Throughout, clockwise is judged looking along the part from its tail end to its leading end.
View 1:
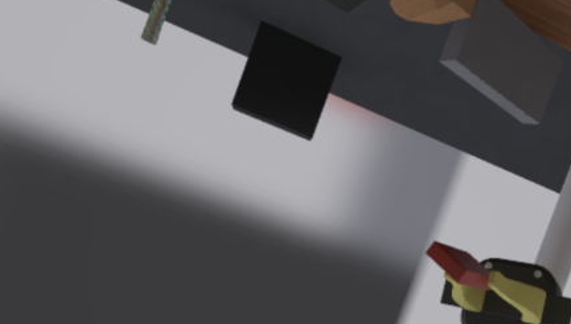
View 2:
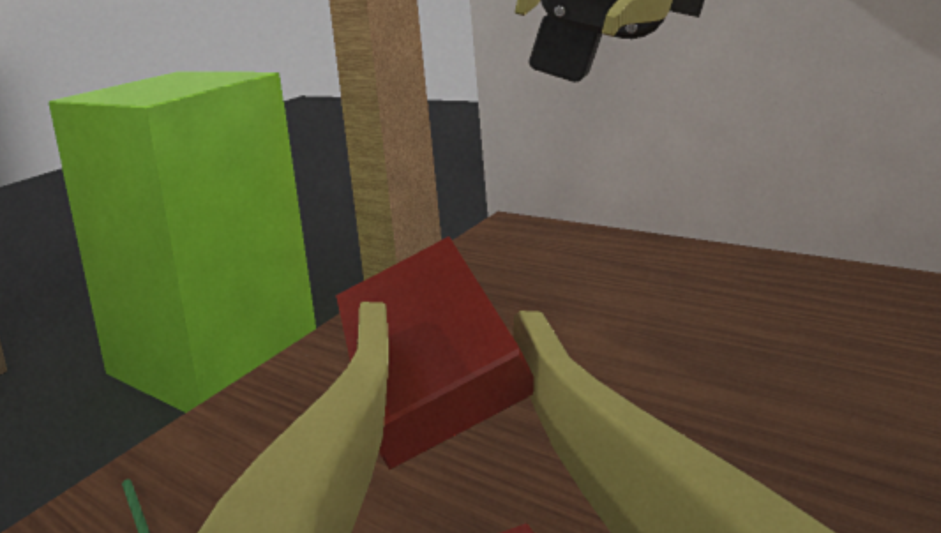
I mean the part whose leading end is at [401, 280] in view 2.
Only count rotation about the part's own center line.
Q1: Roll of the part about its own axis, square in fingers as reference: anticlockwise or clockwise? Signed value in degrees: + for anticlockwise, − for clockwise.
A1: +30
